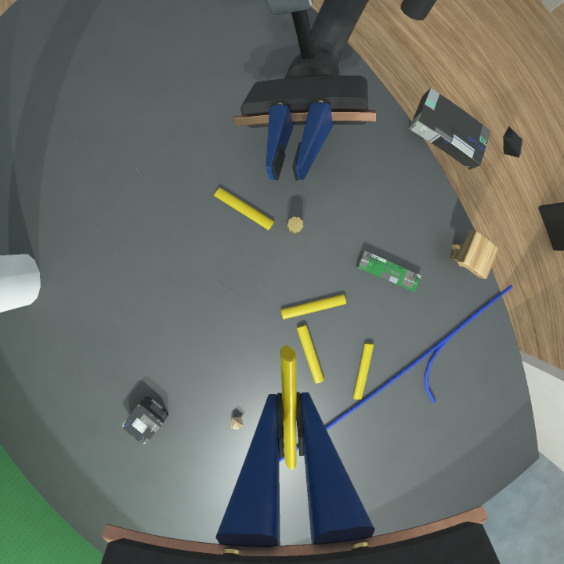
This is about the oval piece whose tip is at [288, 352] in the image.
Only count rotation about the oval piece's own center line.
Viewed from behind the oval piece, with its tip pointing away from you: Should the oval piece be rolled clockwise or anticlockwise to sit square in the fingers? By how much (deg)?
anticlockwise, 10.9°
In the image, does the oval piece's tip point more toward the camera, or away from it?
toward
